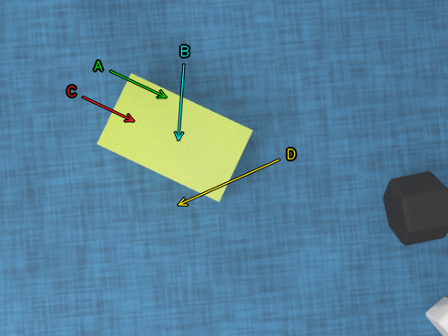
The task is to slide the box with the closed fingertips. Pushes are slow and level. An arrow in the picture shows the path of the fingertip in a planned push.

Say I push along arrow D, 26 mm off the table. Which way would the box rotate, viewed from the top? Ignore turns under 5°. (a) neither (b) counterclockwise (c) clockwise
c
